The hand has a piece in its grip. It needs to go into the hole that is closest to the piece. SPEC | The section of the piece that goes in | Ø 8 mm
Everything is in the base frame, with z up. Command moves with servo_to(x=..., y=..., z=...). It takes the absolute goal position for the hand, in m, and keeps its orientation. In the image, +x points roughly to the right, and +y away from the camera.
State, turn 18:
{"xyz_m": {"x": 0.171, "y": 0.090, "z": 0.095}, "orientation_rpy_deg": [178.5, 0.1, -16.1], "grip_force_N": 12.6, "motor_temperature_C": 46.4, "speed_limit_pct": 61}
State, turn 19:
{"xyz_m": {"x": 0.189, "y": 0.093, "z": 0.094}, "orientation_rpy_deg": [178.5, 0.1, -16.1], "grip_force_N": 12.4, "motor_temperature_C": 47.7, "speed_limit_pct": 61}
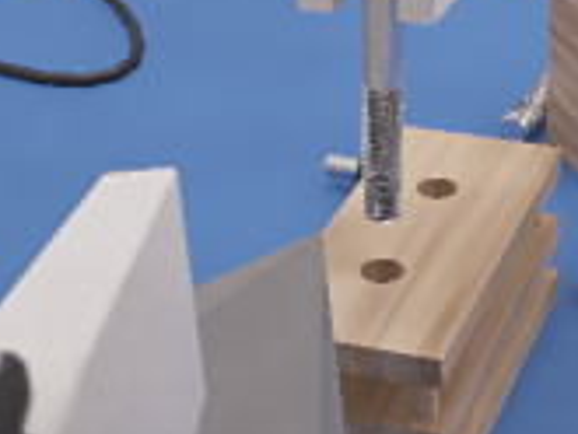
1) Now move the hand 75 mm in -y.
servo_to(x=0.189, y=0.018, z=0.094)

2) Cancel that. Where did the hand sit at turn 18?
{"x": 0.171, "y": 0.090, "z": 0.095}
